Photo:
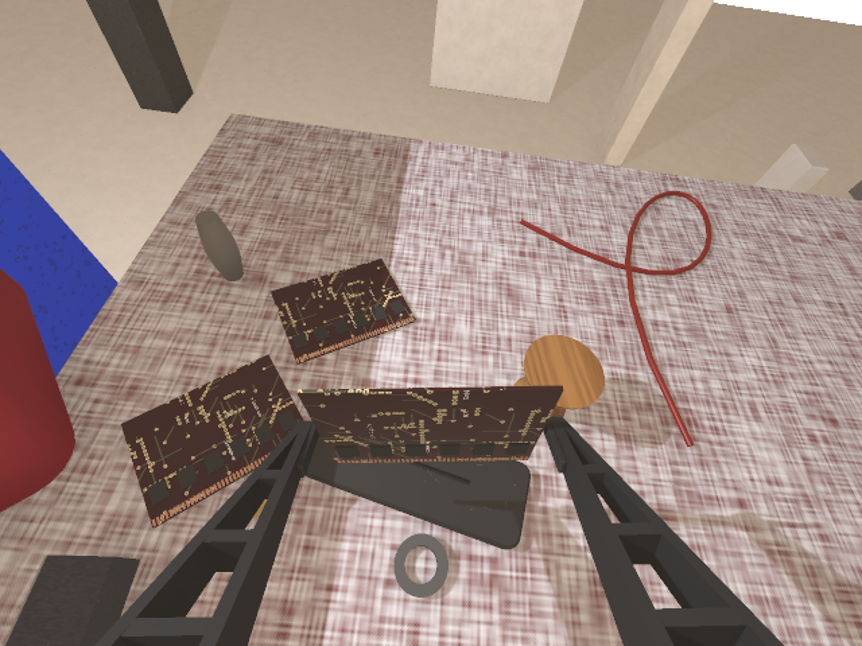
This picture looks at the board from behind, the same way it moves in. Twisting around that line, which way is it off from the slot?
Counterclockwise.
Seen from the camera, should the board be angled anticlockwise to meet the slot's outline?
No
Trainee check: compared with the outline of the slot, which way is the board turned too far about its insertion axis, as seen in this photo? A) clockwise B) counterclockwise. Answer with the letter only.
B
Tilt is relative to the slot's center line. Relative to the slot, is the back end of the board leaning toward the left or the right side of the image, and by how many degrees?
Toward the left side, 6 degrees
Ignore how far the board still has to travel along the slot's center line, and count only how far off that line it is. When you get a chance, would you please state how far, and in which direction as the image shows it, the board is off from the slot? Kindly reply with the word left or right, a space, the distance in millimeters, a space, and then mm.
right 15 mm
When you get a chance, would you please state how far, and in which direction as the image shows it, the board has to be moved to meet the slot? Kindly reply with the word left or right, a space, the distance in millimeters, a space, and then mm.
left 15 mm
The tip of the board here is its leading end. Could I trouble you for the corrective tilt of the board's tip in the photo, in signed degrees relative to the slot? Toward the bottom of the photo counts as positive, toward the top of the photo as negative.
-5°
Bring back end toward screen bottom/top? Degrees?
Toward screen bottom, 5°
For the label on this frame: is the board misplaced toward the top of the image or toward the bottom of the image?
Bottom
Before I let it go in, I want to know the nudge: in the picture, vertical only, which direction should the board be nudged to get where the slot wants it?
Up
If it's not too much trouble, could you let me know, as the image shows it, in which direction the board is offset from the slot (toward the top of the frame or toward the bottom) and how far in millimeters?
Toward the bottom of the frame, 14 mm
